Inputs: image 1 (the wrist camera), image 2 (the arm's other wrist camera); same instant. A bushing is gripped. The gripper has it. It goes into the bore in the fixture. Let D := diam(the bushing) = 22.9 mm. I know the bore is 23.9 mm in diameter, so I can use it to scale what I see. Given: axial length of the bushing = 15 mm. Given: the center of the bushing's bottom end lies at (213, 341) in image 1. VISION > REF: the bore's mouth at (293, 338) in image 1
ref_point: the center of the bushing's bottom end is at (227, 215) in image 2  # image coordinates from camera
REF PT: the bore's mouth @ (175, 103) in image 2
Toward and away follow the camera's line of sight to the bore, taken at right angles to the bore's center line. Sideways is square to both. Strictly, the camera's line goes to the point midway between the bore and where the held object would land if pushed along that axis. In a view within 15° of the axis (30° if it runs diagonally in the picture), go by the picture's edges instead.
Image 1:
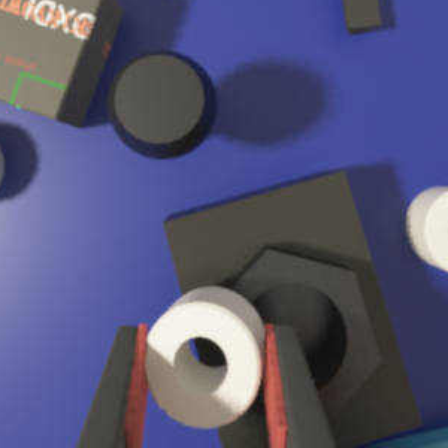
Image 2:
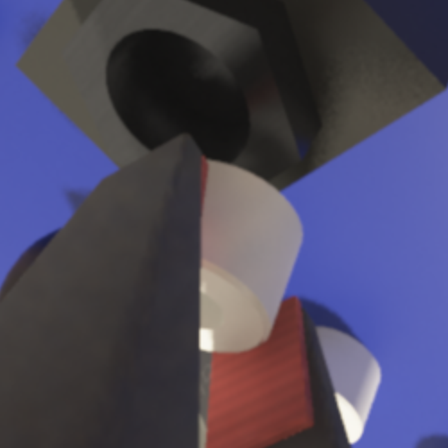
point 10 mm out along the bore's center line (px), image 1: (301, 352)
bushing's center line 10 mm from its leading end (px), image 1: (205, 356)
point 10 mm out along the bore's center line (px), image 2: (137, 143)
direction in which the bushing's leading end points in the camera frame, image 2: [0.33, -0.64, 0.69]
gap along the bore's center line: 3.5 mm
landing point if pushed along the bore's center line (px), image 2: (237, 200)
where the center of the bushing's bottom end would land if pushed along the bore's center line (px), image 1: (213, 337)
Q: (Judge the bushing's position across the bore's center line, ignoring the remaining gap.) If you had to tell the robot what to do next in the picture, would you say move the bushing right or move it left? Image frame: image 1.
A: I'd say move it right.
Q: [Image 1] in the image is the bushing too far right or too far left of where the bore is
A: too far left
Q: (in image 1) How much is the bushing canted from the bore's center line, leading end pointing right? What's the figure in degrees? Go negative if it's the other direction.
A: 10
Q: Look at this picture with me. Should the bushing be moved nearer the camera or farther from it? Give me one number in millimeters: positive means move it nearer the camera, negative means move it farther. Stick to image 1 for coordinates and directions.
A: -5.2 mm
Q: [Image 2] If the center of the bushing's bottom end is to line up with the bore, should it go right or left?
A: left
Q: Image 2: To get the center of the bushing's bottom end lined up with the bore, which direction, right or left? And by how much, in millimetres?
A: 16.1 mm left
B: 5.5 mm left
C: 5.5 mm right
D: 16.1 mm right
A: A
